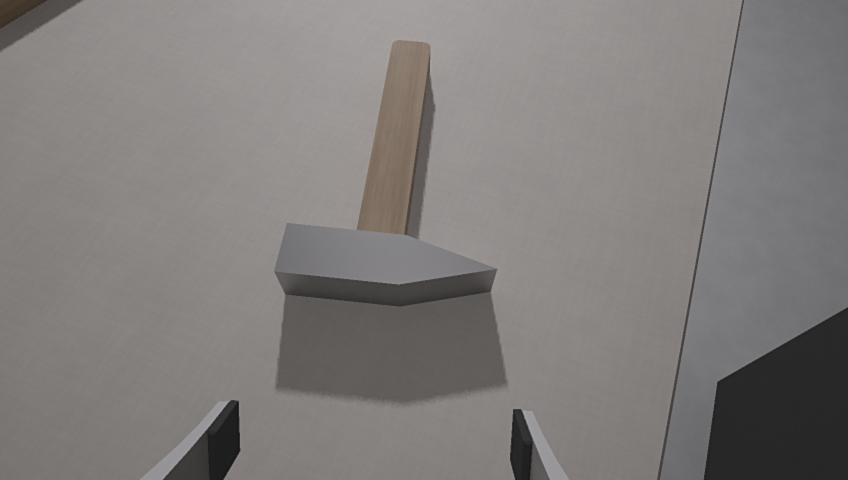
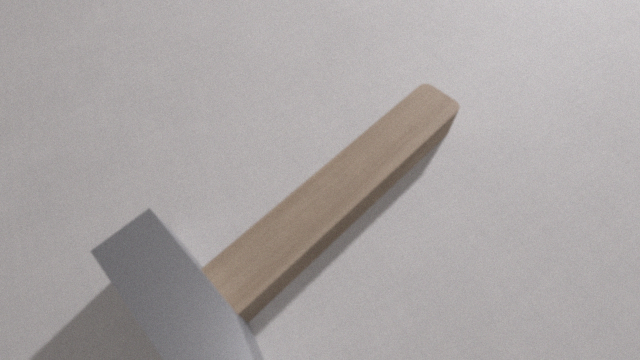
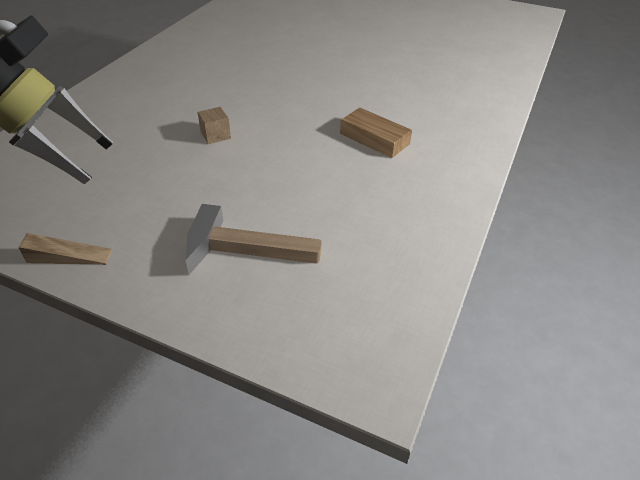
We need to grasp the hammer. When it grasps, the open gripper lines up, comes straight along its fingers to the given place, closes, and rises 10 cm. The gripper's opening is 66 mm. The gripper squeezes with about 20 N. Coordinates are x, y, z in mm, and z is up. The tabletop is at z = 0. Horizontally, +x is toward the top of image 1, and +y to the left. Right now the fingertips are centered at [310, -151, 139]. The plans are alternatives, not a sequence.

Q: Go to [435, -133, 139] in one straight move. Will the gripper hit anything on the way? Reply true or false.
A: false

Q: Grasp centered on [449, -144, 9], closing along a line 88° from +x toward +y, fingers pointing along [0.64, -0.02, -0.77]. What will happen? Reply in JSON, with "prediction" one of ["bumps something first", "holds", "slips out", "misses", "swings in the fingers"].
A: {"prediction": "bumps something first"}

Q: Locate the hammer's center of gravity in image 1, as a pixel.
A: [371, 255]

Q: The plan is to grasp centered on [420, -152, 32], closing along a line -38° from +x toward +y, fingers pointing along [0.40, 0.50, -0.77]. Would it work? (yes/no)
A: no

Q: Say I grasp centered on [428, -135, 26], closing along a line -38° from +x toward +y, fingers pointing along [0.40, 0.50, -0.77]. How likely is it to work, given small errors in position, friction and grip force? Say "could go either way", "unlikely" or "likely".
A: unlikely

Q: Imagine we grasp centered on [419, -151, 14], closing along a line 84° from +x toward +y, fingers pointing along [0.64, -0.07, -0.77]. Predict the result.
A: A finger hits the hammer on the way in.
